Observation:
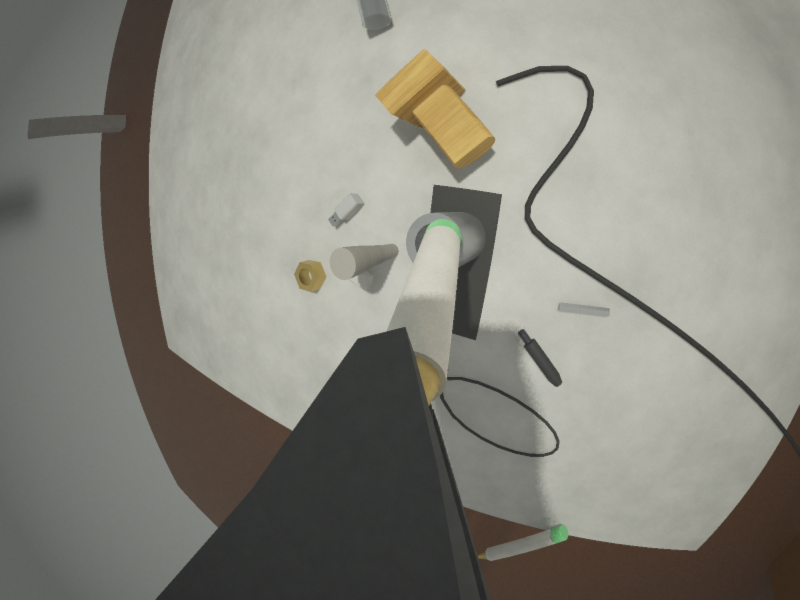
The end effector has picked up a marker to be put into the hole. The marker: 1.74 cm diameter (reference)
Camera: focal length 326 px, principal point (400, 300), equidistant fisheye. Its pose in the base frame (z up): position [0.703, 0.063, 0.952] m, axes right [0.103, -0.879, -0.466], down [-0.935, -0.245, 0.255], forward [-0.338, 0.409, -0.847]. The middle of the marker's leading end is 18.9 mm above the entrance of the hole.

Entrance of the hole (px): (434, 244)
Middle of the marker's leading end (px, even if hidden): (443, 235)
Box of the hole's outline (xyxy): [415, 223, 454, 265]
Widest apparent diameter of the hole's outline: 42 px
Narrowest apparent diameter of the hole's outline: 39 px
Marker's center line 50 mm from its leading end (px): (432, 280)
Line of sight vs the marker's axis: 19°
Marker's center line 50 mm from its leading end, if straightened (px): (394, 246)
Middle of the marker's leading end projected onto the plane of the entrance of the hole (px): (455, 232)
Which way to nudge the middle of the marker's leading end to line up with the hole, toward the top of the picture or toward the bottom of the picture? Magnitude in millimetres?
Down, 4 mm
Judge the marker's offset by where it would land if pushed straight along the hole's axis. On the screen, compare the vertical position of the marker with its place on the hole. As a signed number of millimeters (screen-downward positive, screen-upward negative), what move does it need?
+4 mm
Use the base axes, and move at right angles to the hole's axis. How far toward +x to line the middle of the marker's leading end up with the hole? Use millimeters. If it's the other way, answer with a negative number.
-9
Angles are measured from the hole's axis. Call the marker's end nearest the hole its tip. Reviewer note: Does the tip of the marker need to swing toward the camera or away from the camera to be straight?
The tip needs to swing 12° toward the camera.
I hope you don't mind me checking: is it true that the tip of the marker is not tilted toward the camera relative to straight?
Yes
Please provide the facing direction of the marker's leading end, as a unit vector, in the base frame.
[0.20, 0.30, -0.93]
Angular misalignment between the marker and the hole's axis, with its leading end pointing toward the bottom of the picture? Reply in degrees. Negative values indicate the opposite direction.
-18
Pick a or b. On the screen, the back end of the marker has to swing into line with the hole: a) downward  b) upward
b
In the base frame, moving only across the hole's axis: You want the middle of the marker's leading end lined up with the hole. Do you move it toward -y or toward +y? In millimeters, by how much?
+y, 11 mm
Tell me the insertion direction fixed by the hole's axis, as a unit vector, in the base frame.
[0.00, 0.00, -1.00]
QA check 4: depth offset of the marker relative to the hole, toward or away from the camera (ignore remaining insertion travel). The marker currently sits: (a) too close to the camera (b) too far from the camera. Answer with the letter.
a
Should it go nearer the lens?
No
